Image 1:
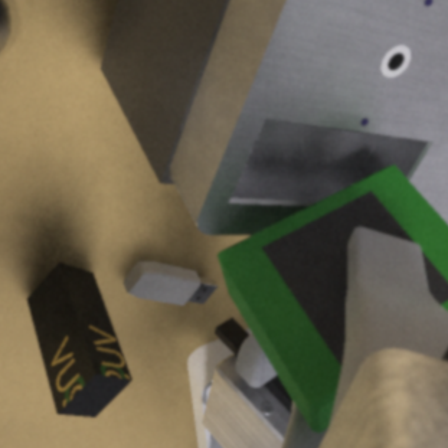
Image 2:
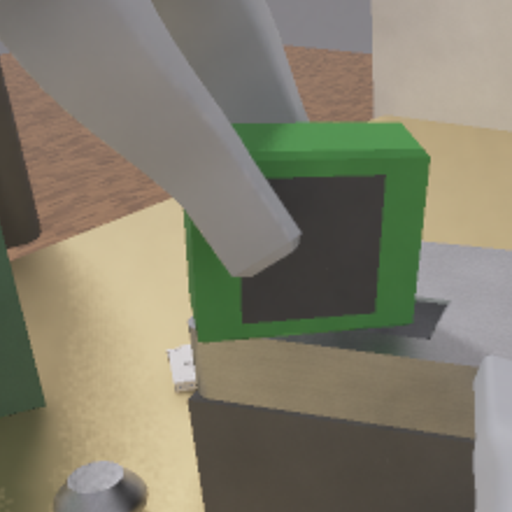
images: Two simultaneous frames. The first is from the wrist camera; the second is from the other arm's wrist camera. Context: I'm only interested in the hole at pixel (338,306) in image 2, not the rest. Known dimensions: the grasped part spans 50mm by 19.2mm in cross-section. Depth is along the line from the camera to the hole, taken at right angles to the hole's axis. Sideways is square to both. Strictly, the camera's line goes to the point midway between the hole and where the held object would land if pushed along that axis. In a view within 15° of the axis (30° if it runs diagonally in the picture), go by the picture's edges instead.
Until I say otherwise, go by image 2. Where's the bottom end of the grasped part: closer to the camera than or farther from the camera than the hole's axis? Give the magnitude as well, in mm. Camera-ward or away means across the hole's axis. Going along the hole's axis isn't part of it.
12.6 mm closer

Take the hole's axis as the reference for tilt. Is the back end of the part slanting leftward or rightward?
It slants rightward.

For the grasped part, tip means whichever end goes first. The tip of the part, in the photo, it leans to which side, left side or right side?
left

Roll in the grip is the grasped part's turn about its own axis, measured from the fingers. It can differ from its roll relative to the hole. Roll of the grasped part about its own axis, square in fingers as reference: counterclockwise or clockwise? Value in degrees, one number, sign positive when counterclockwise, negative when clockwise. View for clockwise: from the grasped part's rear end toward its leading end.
29

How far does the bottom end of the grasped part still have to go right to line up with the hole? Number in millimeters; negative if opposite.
9.3

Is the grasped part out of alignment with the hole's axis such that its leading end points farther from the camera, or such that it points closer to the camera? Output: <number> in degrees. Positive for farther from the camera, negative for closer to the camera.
6

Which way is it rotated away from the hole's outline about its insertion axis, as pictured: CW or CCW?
CCW
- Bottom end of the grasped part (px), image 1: [308, 226]
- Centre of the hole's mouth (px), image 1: [338, 170]
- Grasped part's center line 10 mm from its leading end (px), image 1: [329, 254]
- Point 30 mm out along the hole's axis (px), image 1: [404, 251]
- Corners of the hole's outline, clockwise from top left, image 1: [267, 122], [429, 143], [391, 206], [232, 200]
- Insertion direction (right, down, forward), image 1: [-0.47, -0.65, 0.59]
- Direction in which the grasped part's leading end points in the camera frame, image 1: [-0.52, -0.70, 0.49]
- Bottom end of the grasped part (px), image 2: [301, 315]
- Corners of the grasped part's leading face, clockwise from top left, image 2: [196, 305], [386, 291], [405, 325], [204, 343]
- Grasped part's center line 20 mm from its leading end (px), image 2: [302, 239]
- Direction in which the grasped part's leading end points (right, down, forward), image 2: [-0.10, 0.81, 0.58]
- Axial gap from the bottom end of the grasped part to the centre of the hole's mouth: 3.9 mm
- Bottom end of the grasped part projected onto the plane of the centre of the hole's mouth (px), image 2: [302, 330]
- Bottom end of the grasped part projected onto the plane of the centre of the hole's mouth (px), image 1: [301, 216]
